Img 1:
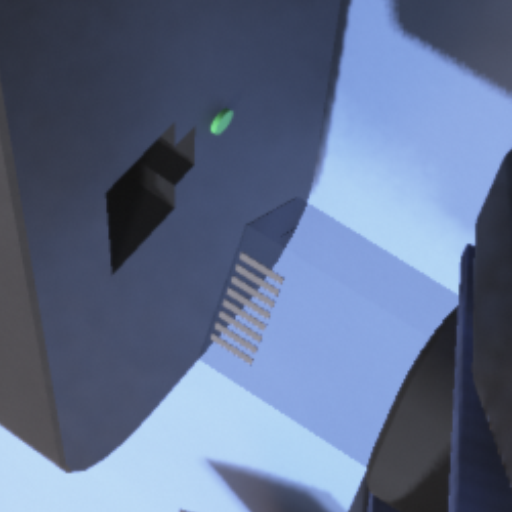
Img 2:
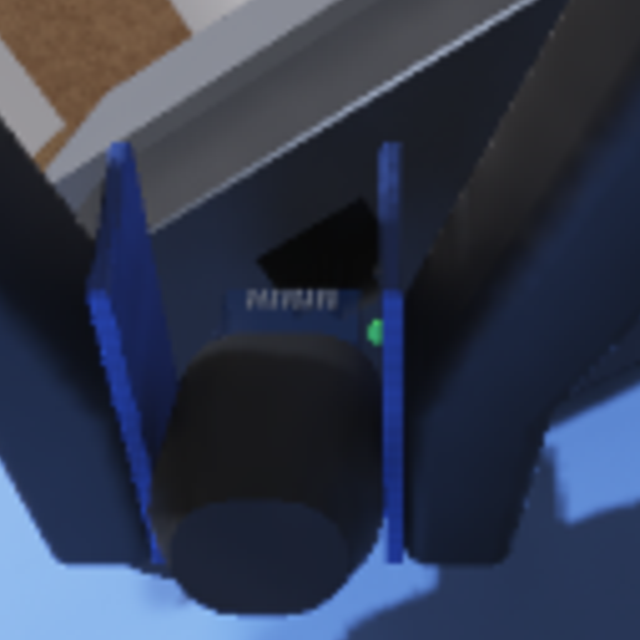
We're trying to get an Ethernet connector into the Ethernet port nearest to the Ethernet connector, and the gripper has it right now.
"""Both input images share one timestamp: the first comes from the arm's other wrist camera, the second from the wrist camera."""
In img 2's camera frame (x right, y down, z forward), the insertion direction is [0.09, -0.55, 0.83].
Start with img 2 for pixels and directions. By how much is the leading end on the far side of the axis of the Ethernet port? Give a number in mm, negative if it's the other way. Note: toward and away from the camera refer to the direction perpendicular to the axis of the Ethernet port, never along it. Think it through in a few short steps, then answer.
Img 2: leading end at [294, 324], Ethernet port at [328, 259]
Img 1: leading end at [246, 276], Ethernet port at [142, 201]
Let g be the gap along the axis, d the offset away from img 2's camera, and s the offset to the right in img 2
s ≈ -1.1 mm
In img 2 it looks 6.3 mm out along the axis: 0.43 g + 0.9 d + 0.01 s = 6.3
In img 1 it looks 8.8 mm out along the axis: 0.95 g + 0.3 d - 0.09 s = 8.8
Solving: g = 8.2 mm, d = 3.1 mm
So: 3.1
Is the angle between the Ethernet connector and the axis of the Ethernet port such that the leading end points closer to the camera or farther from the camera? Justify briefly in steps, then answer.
If it were straight, the Ethernet connector would be seen about 28° from end-on
It's seen about 24° from end-on
Its back end leans 28 - 24 = 4° closer to the camera, so its leading end points farther from the camera
So: farther
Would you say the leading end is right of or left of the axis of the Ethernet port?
left
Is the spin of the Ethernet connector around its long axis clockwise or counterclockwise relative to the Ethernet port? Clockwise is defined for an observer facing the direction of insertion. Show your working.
Across its leading end, its midline runs from [229, 324] to [360, 324]
Matched to the Ethernet port, that would run from [241, 356] to [349, 291]
So it's rolled about 32° clockwise
So: clockwise
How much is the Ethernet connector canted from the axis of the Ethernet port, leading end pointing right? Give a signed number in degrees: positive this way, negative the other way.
-4
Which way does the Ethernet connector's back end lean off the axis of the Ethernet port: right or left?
right
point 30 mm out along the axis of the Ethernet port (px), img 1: [501, 451]
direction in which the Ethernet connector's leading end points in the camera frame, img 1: [-0.84, -0.51, 0.19]
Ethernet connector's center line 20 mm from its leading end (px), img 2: [278, 428]
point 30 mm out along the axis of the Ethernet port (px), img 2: [276, 423]
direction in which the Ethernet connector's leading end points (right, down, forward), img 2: [0.00, -0.51, 0.86]
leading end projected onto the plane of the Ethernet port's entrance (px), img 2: [308, 284]
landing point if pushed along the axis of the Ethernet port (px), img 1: [153, 211]
